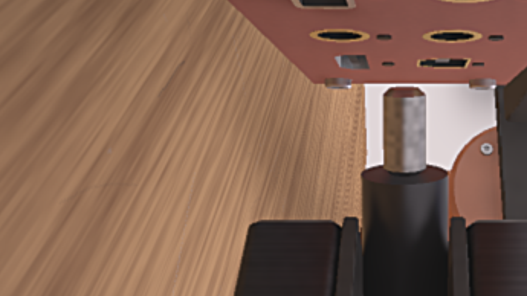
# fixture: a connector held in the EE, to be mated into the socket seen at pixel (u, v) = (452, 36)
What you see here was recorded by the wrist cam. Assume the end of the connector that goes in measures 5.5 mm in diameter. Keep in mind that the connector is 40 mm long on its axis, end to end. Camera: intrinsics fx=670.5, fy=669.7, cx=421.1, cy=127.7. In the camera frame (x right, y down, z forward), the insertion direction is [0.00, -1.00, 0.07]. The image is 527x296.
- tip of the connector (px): [404, 88]
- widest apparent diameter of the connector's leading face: 30 px
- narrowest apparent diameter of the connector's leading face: 4 px
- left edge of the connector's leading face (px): [388, 88]
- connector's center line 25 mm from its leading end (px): [405, 275]
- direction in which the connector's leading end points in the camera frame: [0.00, -0.98, -0.18]
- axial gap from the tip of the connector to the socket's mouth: 7.2 mm
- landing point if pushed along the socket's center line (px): [404, 31]
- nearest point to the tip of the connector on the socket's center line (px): [452, 90]

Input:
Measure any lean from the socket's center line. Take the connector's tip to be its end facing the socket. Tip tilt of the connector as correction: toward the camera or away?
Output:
As correction, the tip should be tilted 14° away from the camera.

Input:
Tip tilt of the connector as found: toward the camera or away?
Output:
As found, the tip is tilted 14° toward the camera.

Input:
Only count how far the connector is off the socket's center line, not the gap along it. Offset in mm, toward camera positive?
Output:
2.9 mm

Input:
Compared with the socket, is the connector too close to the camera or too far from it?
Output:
Too close
